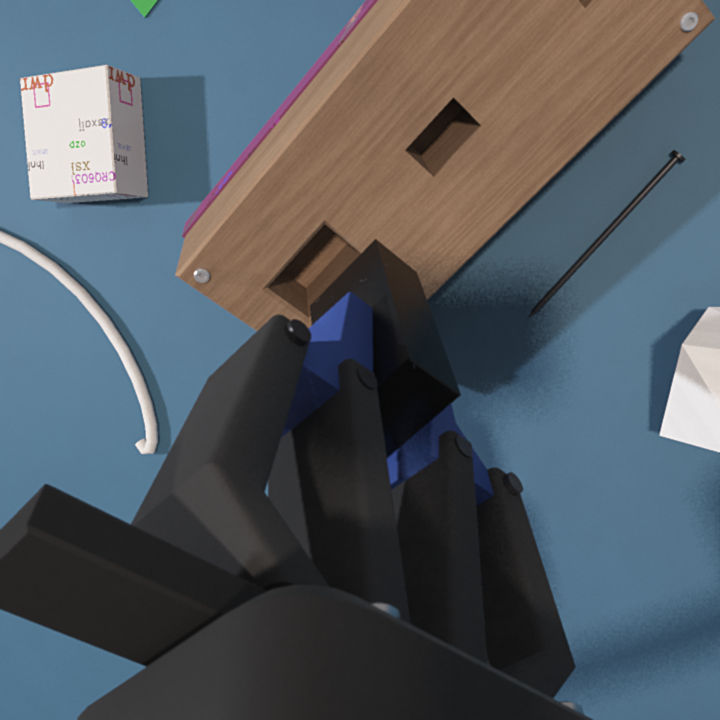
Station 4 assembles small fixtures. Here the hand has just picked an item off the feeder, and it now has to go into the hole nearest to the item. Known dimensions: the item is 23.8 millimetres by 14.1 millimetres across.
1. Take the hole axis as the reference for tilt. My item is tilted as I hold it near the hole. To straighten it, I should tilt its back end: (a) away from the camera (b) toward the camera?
b
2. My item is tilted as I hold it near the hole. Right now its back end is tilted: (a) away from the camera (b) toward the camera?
a
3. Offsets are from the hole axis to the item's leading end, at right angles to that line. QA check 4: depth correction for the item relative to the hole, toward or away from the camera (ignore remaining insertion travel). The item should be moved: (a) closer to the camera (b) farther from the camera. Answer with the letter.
b
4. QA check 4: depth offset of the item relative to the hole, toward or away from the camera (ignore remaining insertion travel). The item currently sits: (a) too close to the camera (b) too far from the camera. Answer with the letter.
a
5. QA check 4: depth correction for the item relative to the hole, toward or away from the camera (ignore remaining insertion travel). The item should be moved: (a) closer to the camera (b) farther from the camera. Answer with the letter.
b
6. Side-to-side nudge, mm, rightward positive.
-11.4 mm
